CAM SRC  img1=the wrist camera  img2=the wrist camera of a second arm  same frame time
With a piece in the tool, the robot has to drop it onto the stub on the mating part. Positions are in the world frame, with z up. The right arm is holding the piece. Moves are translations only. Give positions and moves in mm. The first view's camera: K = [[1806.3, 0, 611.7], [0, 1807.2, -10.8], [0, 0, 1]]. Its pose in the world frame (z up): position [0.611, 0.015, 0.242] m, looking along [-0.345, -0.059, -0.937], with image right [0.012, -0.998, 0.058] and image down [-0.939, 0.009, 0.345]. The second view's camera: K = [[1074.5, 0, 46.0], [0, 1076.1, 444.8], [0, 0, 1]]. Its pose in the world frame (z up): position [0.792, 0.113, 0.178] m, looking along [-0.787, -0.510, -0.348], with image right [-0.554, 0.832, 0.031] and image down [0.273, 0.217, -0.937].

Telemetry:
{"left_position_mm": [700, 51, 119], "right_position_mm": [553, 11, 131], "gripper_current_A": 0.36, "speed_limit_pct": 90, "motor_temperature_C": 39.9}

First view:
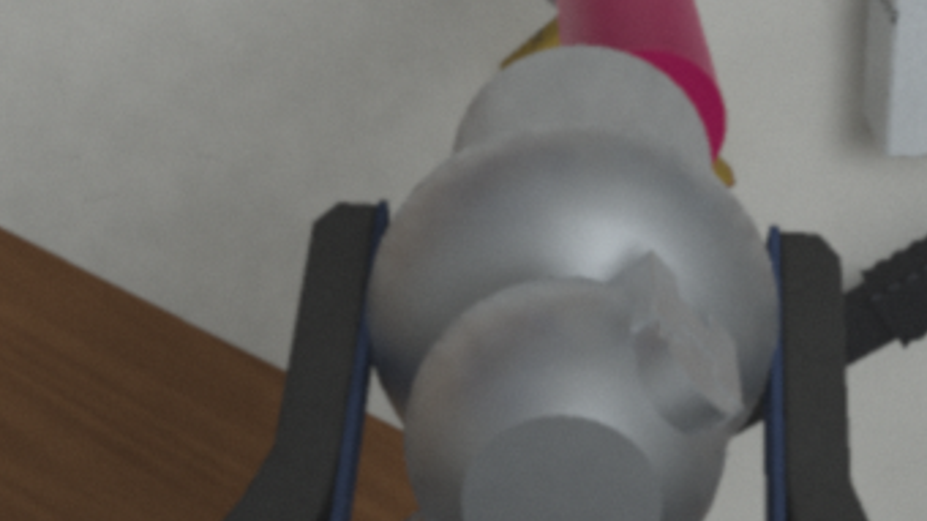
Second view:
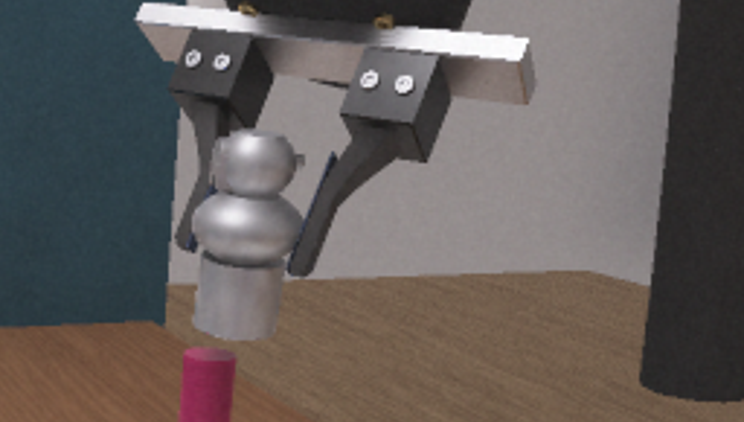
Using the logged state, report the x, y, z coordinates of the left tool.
[700, 51, 119]
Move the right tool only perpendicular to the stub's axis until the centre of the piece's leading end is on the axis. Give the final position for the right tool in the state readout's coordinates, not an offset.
[553, 5, 131]
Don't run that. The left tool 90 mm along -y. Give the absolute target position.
[700, -39, 119]
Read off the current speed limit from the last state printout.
90%
